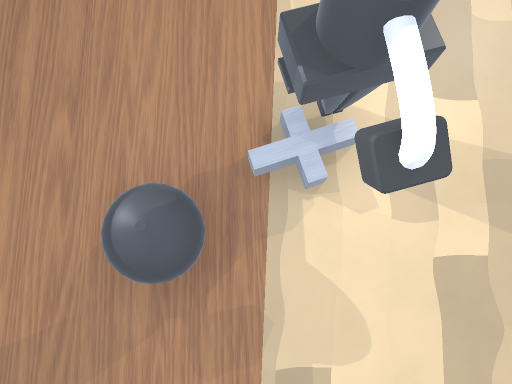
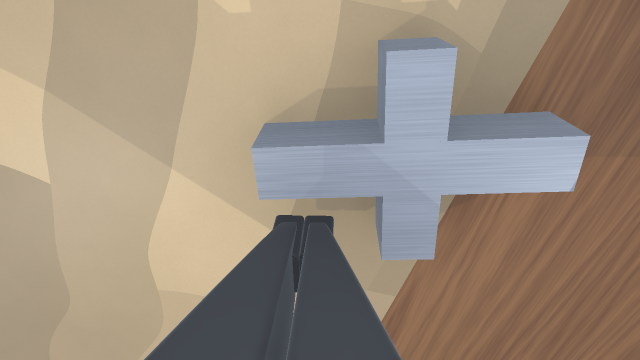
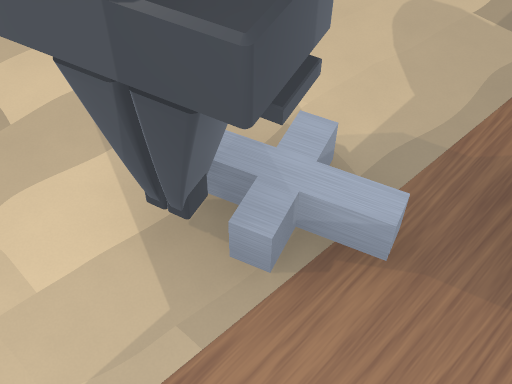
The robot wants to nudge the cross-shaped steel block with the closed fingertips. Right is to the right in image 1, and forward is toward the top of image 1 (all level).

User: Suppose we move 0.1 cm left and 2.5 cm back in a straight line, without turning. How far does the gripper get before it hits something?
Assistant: About 0.9 cm
